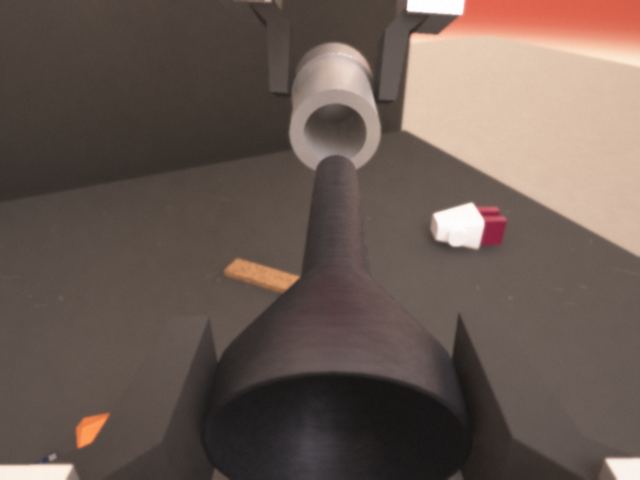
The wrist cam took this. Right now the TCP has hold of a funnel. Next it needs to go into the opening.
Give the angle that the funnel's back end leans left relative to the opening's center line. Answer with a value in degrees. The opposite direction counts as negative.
1

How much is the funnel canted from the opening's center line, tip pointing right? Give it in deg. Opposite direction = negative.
1

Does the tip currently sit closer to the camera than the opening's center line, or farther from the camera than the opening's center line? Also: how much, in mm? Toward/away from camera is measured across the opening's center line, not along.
3.7 mm farther

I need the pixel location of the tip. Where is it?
(335, 173)

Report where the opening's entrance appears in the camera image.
(335, 134)

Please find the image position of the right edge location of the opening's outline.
(366, 132)

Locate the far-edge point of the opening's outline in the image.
(336, 162)

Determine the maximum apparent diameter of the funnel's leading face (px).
41

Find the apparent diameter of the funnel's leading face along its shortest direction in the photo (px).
36

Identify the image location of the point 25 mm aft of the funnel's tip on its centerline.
(335, 225)

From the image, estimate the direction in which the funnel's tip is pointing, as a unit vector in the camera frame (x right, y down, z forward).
[0.02, -0.61, 0.79]

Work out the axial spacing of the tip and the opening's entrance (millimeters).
18.5

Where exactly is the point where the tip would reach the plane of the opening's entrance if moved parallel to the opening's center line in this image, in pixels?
(334, 145)

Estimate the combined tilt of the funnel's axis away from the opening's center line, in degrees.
1
